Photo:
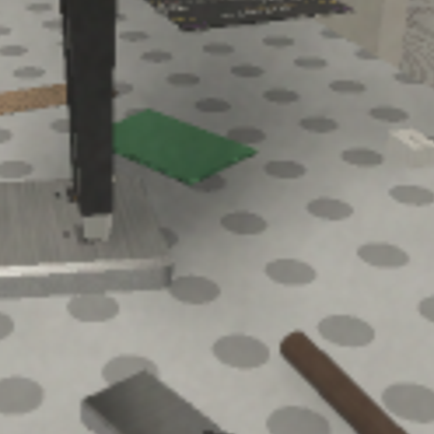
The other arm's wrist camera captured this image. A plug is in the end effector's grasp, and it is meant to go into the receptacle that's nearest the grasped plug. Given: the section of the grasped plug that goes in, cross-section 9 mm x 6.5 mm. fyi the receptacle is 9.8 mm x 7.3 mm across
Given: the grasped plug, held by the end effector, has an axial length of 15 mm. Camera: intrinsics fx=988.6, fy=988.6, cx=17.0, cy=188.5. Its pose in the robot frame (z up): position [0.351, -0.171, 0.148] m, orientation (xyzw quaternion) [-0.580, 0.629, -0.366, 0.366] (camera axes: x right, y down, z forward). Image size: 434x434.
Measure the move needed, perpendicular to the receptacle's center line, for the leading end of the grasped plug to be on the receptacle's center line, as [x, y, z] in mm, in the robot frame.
[0.1, 2.6, 0.0]
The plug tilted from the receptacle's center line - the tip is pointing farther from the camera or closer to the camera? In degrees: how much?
Unclear from this view: probably between 13° closer and 17° farther. A closer look or another angle would help.
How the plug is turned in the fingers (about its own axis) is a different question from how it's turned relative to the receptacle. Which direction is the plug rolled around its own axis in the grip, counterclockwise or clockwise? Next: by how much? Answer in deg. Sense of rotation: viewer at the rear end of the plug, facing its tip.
Can't tell exactly from this view: probably between 23° clockwise and 27° counterclockwise. A closer look or another angle would help.
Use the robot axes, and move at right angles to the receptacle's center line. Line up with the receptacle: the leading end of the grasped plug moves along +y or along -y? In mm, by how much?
2.6 mm +y
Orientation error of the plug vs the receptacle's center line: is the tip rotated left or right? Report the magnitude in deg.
Can't tell exactly from this view: somewhere between 16° left and 14° right. A closer look or another angle would help.
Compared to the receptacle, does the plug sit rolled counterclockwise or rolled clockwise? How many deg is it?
Hard to tell from this view: probably between 59° clockwise and 9° clockwise. A closer look or another angle would help.
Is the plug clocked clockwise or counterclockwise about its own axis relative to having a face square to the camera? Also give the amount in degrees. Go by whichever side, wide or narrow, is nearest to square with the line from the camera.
Unclear from this view: somewhere between 49° clockwise and 1° counterclockwise. I'd look again from closer, or from another side.
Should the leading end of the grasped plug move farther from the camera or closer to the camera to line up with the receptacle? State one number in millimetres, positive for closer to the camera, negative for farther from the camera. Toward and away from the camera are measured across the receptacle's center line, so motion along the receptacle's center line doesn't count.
0.2
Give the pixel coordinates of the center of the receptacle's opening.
x=88, y=233
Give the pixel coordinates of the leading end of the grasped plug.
x=98, y=231
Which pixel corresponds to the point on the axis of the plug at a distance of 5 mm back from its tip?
x=98, y=216
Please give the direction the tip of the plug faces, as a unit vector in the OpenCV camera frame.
[0.03, 0.85, 0.53]
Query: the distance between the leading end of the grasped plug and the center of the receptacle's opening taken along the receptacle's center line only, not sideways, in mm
0.5
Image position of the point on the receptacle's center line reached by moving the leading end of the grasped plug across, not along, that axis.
x=88, y=232
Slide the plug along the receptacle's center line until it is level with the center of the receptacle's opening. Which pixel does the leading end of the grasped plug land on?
x=98, y=233
